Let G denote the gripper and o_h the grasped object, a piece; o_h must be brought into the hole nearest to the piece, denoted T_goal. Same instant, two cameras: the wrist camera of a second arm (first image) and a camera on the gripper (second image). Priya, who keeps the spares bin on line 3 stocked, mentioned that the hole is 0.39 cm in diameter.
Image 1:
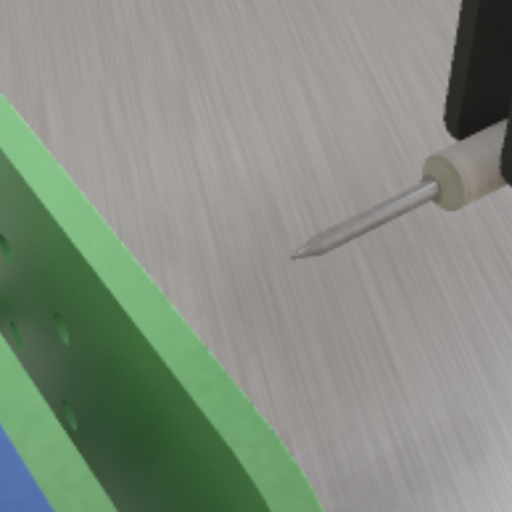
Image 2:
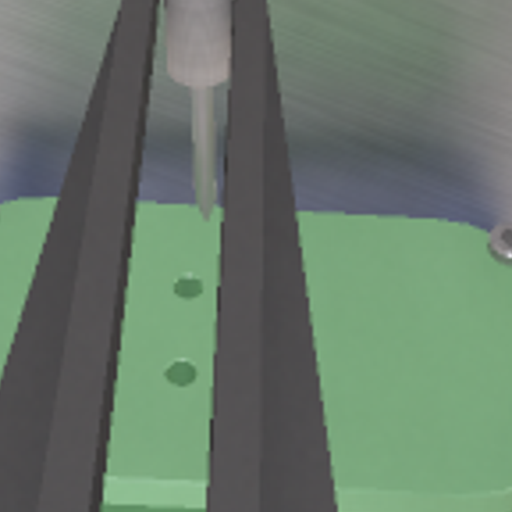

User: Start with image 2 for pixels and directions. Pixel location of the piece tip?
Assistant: [206, 221]
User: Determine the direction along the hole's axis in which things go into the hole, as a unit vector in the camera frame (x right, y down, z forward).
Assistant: [-0.09, 0.86, 0.51]
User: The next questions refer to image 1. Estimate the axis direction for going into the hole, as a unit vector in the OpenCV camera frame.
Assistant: [-0.86, 0.34, -0.38]
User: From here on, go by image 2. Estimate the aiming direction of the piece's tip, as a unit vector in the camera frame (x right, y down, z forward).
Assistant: [-0.01, 0.85, 0.52]
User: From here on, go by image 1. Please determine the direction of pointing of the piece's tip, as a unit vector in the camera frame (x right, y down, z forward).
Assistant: [-0.82, 0.40, -0.42]
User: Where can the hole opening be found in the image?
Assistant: [97, 313]
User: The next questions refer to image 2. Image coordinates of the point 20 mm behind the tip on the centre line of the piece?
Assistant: [202, 92]
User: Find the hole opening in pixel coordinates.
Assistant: [181, 372]
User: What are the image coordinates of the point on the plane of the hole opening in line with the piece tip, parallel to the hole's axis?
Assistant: [196, 363]
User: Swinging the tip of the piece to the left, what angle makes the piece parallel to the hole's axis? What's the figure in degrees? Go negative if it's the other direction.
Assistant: 4.4
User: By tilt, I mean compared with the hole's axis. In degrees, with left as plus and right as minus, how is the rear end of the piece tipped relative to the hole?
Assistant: +4.4°
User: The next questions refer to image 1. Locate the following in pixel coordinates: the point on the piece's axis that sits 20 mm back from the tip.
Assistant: [418, 195]
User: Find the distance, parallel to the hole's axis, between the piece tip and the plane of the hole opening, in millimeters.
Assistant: 24.5 mm
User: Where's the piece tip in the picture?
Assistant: [291, 258]
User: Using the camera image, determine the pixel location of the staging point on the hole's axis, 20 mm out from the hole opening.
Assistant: [251, 252]
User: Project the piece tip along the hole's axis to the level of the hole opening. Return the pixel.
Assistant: [105, 333]
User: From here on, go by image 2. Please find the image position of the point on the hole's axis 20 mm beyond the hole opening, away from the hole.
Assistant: [189, 257]
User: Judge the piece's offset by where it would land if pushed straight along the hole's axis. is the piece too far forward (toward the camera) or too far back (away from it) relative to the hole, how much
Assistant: too far back, 1.5 mm
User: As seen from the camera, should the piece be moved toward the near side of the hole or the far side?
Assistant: near
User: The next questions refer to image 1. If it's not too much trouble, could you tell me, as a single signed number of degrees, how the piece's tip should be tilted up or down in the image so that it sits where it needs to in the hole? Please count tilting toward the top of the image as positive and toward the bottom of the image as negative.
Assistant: +3.8°
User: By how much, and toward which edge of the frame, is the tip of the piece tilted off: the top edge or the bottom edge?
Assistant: 3.8° toward the bottom edge
